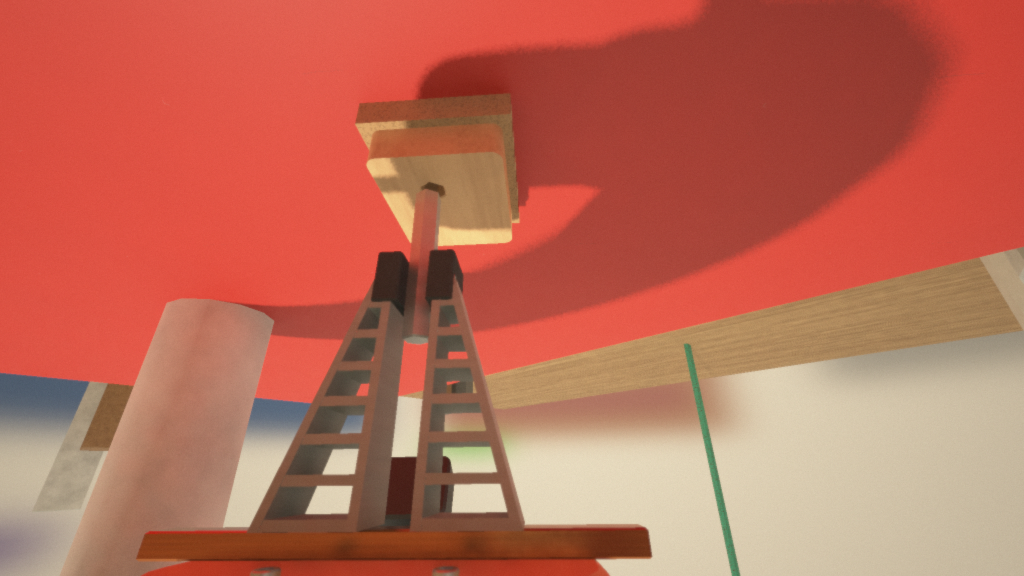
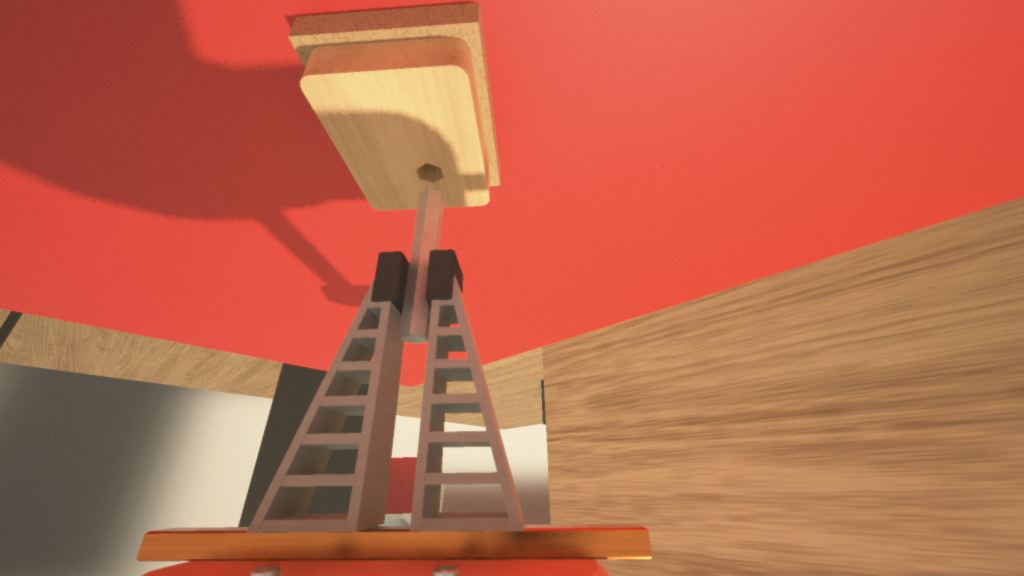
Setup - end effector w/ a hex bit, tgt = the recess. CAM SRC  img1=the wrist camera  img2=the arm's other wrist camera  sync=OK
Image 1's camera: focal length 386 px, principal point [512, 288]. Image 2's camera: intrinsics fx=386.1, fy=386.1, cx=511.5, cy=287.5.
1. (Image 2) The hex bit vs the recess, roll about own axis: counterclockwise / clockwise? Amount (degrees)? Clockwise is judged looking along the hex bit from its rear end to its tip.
clockwise, 1°
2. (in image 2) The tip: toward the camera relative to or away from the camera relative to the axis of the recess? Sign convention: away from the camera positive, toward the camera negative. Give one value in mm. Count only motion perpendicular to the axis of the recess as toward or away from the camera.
+4.2
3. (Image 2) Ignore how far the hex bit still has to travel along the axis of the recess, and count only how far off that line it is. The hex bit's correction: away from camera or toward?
Toward the camera.
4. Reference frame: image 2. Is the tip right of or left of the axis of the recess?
right
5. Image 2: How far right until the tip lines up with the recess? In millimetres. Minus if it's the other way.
-1.4
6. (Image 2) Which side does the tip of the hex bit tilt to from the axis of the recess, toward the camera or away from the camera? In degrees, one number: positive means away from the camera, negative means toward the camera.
-1
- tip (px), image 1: [428, 196]
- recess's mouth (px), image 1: [433, 191]
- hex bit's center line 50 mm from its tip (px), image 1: [417, 326]
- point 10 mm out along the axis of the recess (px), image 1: [431, 213]
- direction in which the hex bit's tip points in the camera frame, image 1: [-0.03, -0.90, 0.44]
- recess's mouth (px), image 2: [430, 174]
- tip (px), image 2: [432, 195]
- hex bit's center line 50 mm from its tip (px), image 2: [415, 325]
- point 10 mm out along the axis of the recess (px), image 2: [427, 196]
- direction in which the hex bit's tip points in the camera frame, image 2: [0.01, -0.89, 0.45]
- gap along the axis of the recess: 5.6 mm
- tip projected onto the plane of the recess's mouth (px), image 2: [433, 183]
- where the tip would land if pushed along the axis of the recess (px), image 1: [430, 183]
